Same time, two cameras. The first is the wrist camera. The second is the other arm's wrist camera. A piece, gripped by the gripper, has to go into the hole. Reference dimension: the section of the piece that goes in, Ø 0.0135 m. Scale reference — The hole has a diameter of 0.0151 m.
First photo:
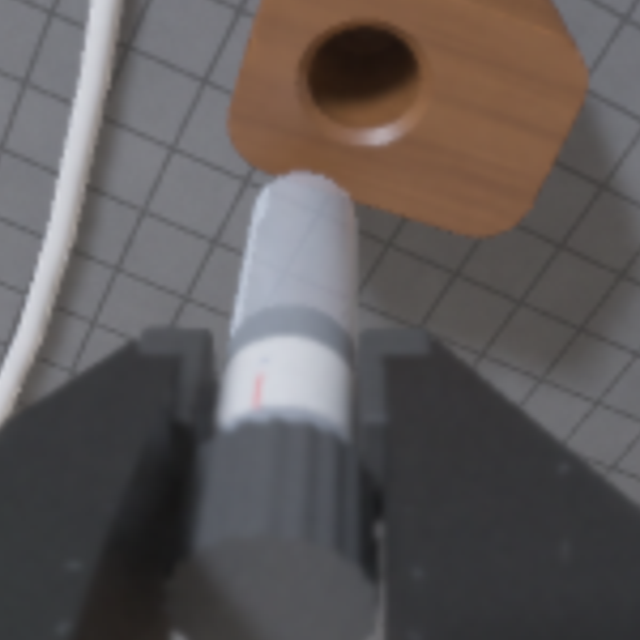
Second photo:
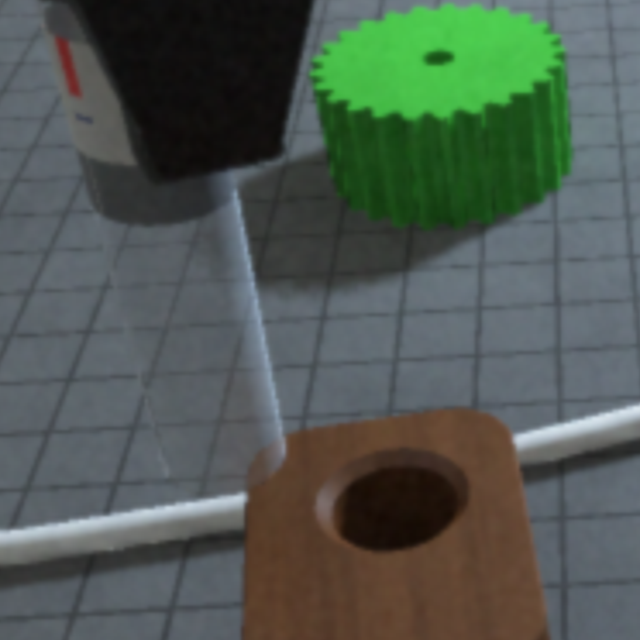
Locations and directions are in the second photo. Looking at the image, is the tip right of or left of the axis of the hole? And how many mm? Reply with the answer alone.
17 mm left
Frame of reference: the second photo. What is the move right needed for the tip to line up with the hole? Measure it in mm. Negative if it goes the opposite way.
17
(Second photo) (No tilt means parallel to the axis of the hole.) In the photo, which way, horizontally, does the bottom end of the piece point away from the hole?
Left
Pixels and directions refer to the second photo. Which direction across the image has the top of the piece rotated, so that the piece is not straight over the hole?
Right
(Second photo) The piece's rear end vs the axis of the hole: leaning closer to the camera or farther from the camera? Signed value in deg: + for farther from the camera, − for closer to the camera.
0
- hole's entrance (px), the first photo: (364, 83)
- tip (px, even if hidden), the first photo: (304, 216)
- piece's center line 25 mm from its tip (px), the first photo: (295, 315)
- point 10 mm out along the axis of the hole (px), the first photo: (364, 115)
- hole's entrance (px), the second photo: (392, 498)
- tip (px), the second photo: (226, 462)
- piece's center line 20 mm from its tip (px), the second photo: (191, 312)
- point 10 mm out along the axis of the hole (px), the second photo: (378, 432)
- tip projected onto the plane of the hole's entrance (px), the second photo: (241, 508)
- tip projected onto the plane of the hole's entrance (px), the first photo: (306, 190)
